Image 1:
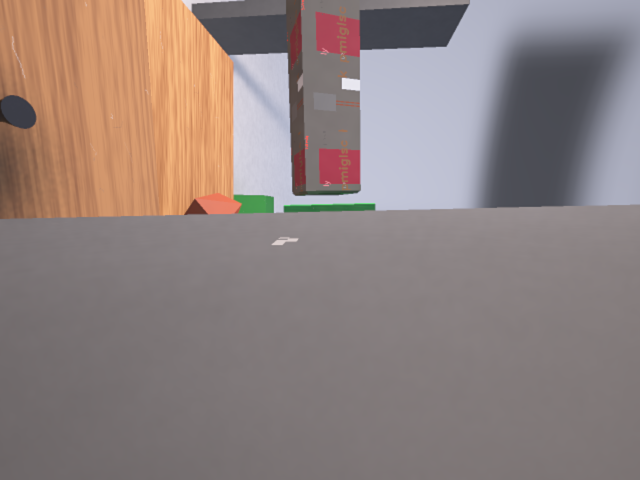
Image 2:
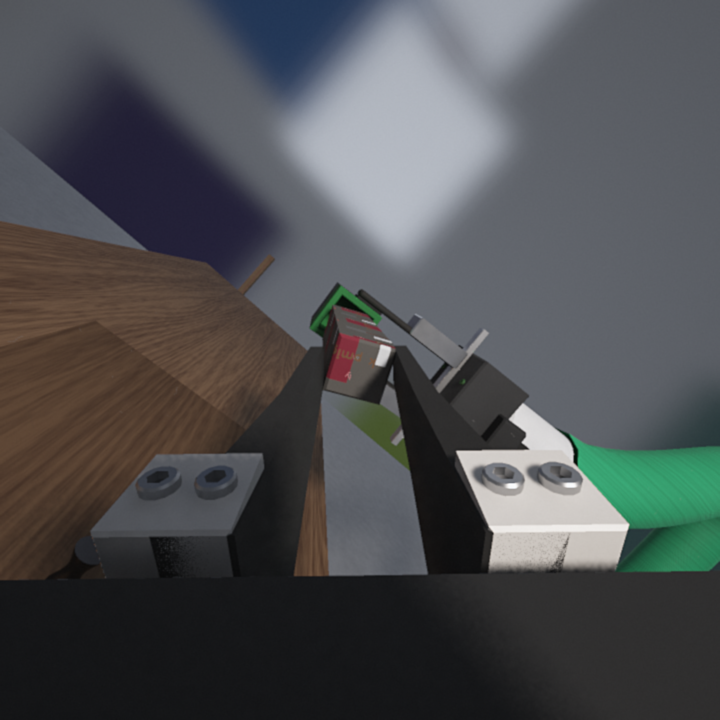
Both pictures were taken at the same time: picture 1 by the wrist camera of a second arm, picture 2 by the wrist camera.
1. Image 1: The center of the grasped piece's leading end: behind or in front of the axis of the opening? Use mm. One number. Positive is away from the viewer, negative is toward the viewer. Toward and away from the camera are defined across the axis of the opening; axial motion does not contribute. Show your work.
Tip at [324, 194], opening at [329, 203]
Gap along the axis ≈ 4.4 mm
Pushed straight in, it lands at [324, 204]
Its miss has a component of 0.0 px away from the viewer
Scale that way ≈ 0.01 px/mm
Offset = 0.0 / 0.01 = 0.0 mm
Answer: 0.0
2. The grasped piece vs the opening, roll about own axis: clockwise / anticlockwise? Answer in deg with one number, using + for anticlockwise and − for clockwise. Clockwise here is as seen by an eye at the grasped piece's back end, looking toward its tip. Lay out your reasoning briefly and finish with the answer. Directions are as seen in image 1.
Across its tip, its midline runs from [301, 194] to [346, 194]
Matched to the opening, that would run from [300, 195] to [348, 194]
So it's rolled about 20° anticlockwise
Answer: 20
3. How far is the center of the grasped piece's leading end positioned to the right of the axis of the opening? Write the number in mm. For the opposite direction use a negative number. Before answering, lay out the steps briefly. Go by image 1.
Tip at [324, 194], opening at [329, 203]
Gap along the axis ≈ 4.4 mm
Pushed straight in, it lands at [324, 204]
Its miss has a component of 4.3 px to the left
Scale that way ≈ 2.14 px/mm
Offset = 4.3 / 2.14 = 2.0 mm
Answer: -2.0
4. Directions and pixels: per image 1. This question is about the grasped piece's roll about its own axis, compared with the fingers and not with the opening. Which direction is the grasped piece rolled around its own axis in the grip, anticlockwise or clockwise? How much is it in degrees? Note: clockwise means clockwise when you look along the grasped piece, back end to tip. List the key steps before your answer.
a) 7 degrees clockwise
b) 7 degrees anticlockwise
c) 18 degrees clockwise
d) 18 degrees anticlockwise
Across its tip, its midline runs from [301, 194] to [346, 194]
Square in the fingers, that would run from [304, 194] to [342, 194]
So it's rolled about 18° clockwise
Answer: c
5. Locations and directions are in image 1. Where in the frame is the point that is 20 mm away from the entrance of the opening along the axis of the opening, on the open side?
[328, 160]
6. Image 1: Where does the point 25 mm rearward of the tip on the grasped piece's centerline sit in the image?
[323, 139]
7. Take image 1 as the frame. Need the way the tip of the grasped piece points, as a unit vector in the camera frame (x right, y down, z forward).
[0.02, 0.99, 0.12]
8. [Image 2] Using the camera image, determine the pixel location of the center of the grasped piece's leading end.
[344, 326]
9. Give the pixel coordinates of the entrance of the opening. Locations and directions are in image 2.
[346, 323]
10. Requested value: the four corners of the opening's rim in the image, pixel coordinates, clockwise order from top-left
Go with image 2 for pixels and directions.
[342, 294], [374, 319], [349, 350], [317, 327]
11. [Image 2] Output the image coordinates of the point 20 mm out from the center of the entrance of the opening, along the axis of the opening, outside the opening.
[347, 327]
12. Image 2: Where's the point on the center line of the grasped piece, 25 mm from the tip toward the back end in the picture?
[346, 332]
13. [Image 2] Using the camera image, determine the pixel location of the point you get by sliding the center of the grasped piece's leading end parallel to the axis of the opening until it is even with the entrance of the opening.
[344, 325]
